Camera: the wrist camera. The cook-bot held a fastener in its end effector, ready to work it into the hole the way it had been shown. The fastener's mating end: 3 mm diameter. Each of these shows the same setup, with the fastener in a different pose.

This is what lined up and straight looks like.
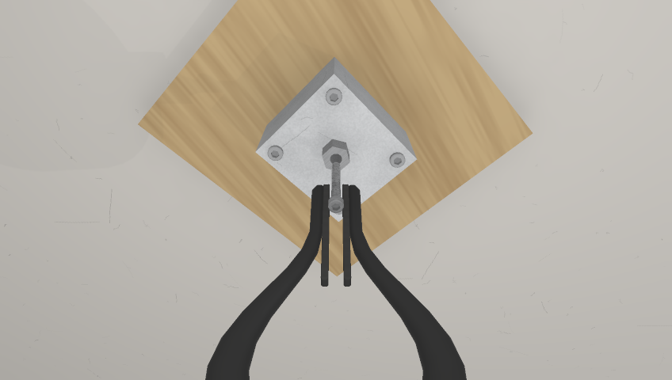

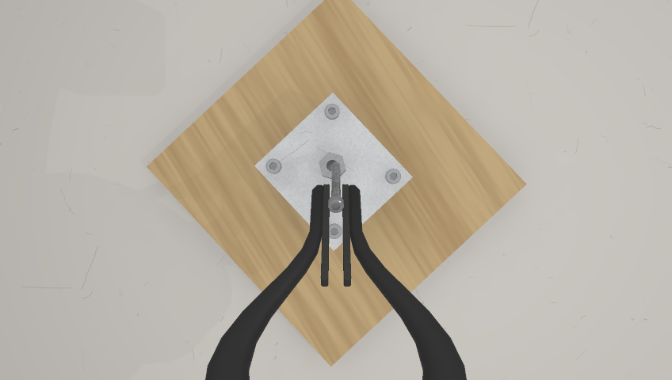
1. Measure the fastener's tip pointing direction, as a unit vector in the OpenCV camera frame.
[0.00, -0.51, 0.86]

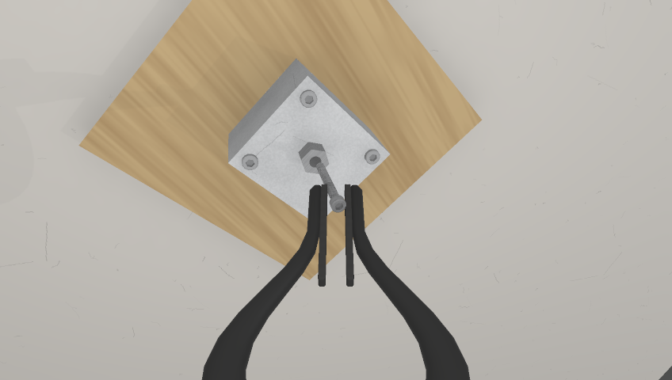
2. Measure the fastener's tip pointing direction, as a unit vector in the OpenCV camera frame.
[-0.24, -0.49, 0.83]

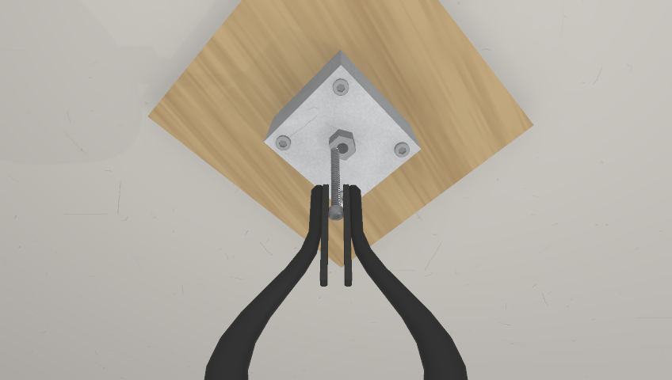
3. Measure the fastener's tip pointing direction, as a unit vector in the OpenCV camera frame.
[-0.01, -0.81, 0.58]

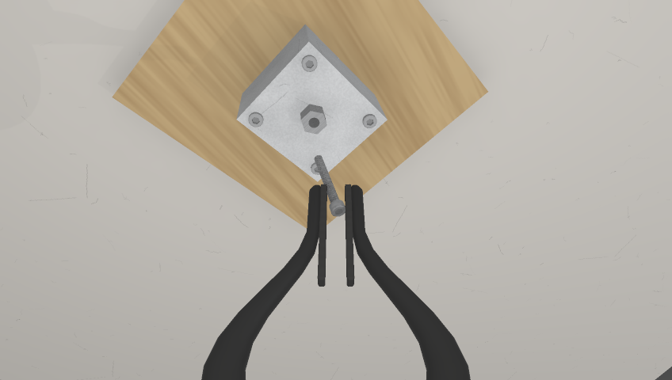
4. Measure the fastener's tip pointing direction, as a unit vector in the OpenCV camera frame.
[-0.26, -0.65, 0.71]

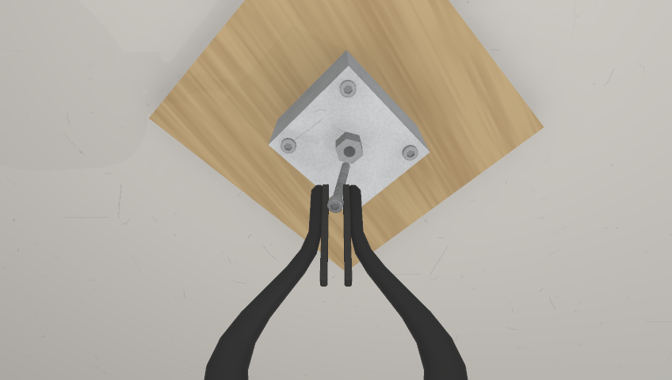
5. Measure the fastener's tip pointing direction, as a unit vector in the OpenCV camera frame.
[0.14, -0.51, 0.85]

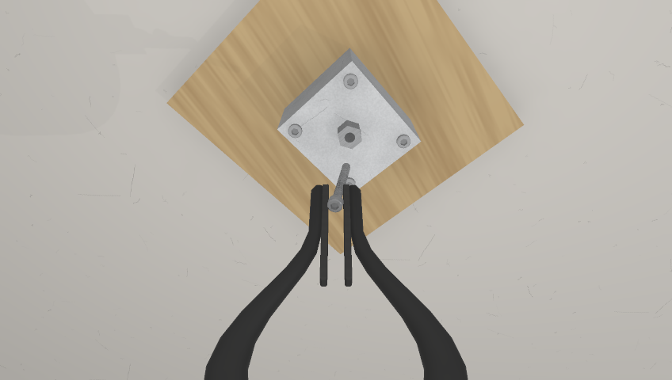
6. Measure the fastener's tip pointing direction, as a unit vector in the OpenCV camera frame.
[0.15, -0.49, 0.86]

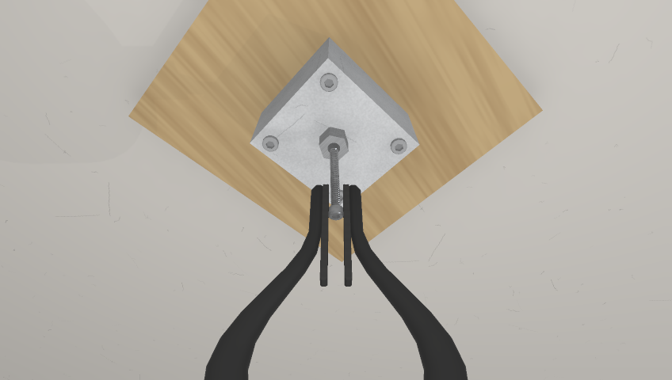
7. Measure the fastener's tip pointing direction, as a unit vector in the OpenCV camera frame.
[-0.03, -0.80, 0.60]
